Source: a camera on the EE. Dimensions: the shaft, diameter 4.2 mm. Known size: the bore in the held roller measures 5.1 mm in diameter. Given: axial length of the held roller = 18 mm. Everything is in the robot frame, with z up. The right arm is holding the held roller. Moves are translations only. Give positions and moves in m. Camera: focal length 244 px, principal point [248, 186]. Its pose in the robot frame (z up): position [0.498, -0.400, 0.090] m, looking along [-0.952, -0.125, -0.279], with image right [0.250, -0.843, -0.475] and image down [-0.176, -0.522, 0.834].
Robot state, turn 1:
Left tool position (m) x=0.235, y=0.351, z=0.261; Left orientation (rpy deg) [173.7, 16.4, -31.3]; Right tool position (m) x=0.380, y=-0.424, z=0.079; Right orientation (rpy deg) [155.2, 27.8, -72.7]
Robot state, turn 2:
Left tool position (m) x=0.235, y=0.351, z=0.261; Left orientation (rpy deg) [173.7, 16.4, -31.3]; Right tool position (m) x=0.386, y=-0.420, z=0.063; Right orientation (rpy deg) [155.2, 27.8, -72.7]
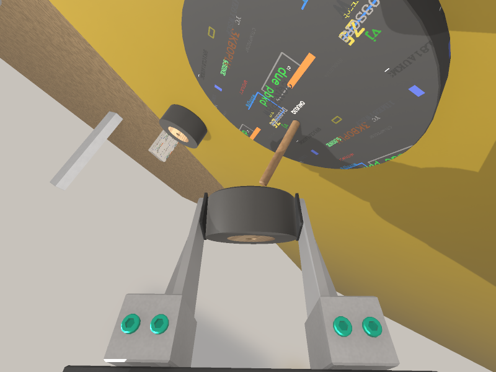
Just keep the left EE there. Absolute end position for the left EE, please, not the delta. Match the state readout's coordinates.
x=0.235, y=0.351, z=0.261
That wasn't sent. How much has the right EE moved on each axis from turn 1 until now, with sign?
x=0.006, y=0.004, z=-0.016
